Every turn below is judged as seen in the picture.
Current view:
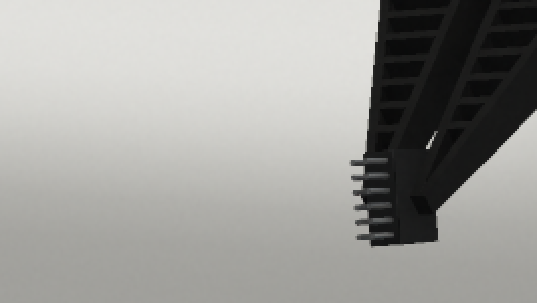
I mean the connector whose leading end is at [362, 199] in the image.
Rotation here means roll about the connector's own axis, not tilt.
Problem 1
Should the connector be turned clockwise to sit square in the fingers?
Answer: yes
